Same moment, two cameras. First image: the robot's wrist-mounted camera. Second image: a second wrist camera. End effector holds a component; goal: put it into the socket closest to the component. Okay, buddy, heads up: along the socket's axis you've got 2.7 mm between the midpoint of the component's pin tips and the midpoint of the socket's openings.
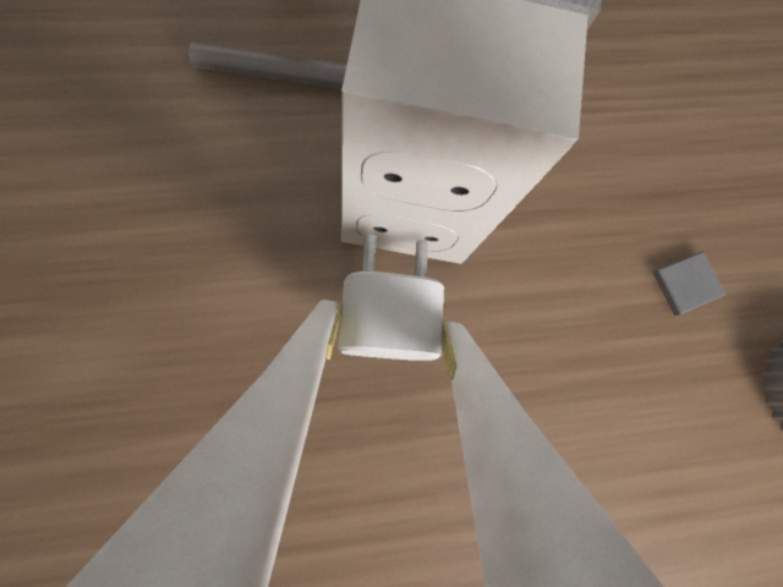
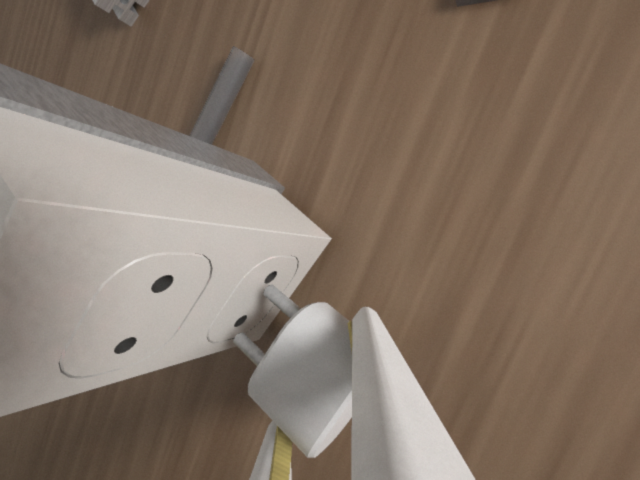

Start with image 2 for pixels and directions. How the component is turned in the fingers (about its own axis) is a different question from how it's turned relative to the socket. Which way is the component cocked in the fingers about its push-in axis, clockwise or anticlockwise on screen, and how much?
clockwise, 5°
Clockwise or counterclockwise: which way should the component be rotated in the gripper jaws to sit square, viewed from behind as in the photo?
Counterclockwise
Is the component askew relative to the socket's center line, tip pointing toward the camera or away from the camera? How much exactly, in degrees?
3 deg away
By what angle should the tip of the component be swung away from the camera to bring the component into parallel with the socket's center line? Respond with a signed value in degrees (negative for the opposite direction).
-3
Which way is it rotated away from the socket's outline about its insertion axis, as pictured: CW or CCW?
CW
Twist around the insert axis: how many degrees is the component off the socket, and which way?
5°, clockwise
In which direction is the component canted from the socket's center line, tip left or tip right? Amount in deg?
5 deg left
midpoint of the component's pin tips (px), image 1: (396, 238)
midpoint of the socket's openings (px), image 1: (406, 234)
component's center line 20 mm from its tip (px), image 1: (393, 292)
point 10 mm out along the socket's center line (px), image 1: (401, 260)
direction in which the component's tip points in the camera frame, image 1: [0.07, -0.98, 0.21]
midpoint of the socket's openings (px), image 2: (255, 299)
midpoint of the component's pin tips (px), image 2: (252, 313)
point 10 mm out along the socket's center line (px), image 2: (275, 320)
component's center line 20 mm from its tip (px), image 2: (296, 354)
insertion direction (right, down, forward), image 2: [-0.69, -0.61, 0.39]
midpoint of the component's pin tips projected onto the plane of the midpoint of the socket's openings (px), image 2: (247, 307)
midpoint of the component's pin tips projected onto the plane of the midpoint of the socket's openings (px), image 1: (397, 231)
